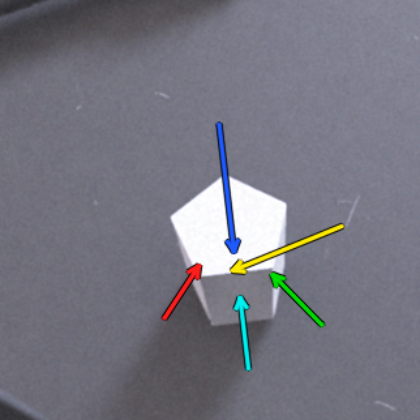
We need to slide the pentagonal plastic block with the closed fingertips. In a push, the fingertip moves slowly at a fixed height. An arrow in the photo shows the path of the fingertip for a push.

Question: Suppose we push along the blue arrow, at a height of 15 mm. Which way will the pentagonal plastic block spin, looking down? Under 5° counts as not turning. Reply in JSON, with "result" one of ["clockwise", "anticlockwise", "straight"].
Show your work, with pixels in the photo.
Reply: The push goes from (219, 124) to (233, 251).
In the photo, it goes mostly down.
The center of mass is at (235, 258). Projected to the push's height, it's at (236, 267).
The push's line passes through the center of mass.
Pushing down, through the center of mass, slides it with almost no turn.
Answer: {"result": "straight"}
